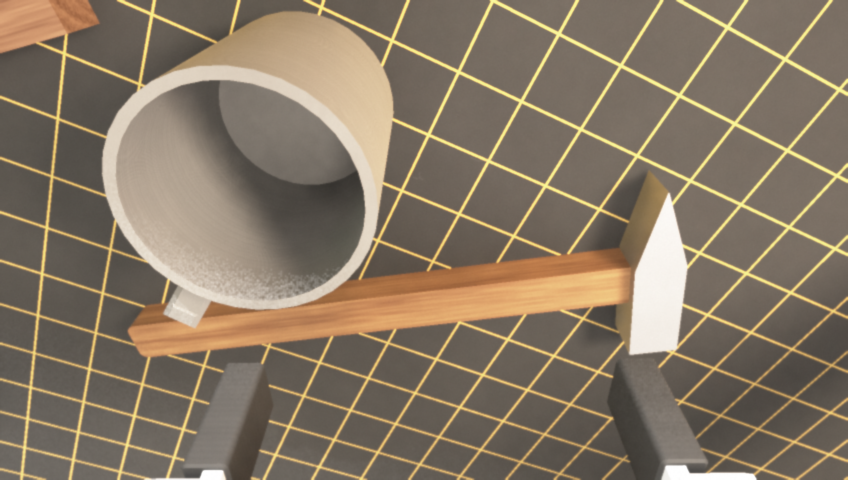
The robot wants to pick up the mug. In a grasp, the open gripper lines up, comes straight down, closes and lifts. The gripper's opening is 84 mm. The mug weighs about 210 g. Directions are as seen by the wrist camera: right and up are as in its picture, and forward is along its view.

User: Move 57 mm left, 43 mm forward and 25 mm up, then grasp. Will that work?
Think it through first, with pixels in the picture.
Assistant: Open fingertips: [133, 273] and [389, 269]
Their height above the table: 80 mm
Way in: clear.
The fingers overlap it by 10 mm from their tips.
They meet a corner or a slope.
That's too steep for friction to hold.
Answer: No.

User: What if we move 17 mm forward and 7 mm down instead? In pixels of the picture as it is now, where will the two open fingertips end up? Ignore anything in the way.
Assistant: [287, 394] and [589, 391]

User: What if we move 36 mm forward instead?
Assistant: [302, 353] and [570, 350]

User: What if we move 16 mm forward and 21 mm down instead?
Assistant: [286, 443] and [590, 440]

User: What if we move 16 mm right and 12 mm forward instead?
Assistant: [343, 373] and [657, 369]

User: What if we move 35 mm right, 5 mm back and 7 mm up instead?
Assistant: [412, 361] and [768, 357]

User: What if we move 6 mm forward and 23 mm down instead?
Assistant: [276, 465] and [602, 462]

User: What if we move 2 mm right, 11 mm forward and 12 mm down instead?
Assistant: [289, 418] and [603, 415]
